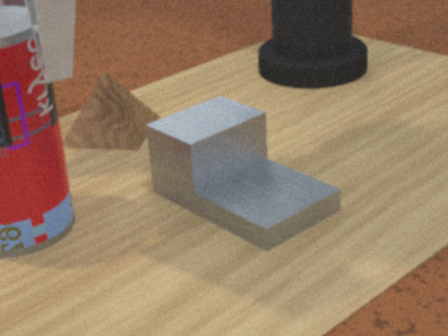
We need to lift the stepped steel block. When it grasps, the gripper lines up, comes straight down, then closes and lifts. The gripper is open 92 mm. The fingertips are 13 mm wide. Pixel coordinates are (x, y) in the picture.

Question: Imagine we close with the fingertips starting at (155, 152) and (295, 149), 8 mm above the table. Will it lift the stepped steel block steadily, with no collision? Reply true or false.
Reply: false
